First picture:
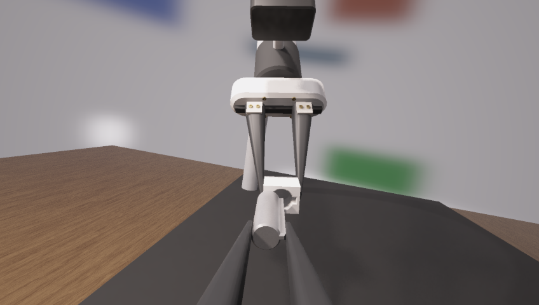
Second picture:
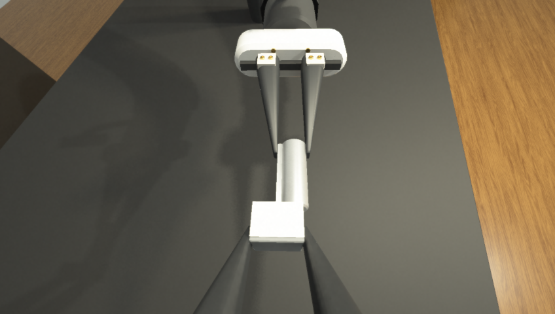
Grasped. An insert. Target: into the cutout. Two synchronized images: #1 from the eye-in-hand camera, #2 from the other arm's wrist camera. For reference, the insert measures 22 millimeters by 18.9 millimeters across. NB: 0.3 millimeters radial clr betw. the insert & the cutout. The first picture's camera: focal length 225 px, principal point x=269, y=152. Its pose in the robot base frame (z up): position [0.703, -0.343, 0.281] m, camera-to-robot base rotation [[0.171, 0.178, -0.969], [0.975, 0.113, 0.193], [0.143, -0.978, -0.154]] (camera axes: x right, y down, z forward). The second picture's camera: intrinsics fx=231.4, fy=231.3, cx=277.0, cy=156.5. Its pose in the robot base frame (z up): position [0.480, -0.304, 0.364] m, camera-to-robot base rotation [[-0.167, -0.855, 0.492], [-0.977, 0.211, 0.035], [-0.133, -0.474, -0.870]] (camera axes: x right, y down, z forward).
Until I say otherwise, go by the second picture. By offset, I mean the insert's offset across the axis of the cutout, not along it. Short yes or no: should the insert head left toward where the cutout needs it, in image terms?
Yes
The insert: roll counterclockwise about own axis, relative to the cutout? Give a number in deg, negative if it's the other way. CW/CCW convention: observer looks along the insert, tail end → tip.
3
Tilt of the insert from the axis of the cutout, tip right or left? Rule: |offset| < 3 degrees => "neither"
neither
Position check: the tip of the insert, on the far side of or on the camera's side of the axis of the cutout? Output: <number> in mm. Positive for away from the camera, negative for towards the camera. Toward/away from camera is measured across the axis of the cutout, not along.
1
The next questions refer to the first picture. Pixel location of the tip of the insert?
x=268, y=200
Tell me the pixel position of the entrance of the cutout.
x=281, y=200
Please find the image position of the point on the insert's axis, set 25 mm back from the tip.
x=267, y=215
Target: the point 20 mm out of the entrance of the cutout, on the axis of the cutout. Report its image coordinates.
x=282, y=211
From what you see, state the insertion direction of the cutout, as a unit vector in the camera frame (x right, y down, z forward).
[0.02, -0.24, 0.97]
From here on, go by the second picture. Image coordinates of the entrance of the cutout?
x=278, y=209
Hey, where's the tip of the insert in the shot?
x=294, y=209
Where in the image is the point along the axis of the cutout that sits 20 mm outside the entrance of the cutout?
x=278, y=182
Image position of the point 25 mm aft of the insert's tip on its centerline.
x=294, y=176
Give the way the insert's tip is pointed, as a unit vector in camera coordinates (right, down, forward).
[-0.03, 0.84, -0.55]
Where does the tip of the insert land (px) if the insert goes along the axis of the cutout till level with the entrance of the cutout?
x=294, y=209
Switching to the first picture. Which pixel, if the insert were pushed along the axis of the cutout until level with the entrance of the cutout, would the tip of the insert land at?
x=268, y=200
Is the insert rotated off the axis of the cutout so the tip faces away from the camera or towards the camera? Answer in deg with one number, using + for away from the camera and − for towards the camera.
0
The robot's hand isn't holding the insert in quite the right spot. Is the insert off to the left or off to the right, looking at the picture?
It's off to the left.
